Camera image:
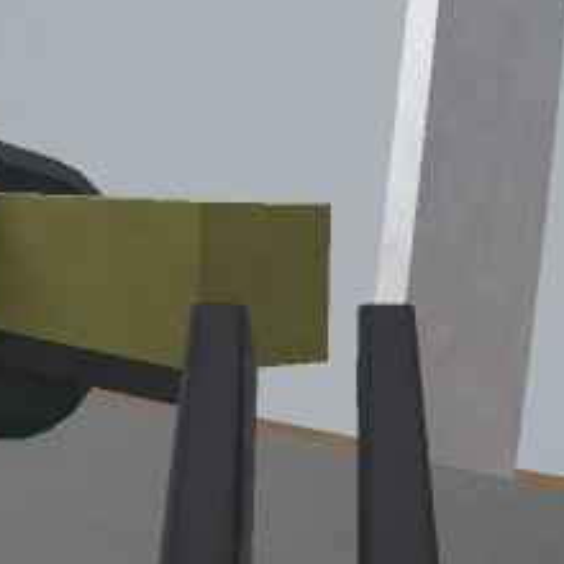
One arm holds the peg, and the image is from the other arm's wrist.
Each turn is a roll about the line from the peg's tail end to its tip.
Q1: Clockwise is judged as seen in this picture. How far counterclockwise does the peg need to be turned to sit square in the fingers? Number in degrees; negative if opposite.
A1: -14.3
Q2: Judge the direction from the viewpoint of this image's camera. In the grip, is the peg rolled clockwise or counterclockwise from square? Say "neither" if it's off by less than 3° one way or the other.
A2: counterclockwise
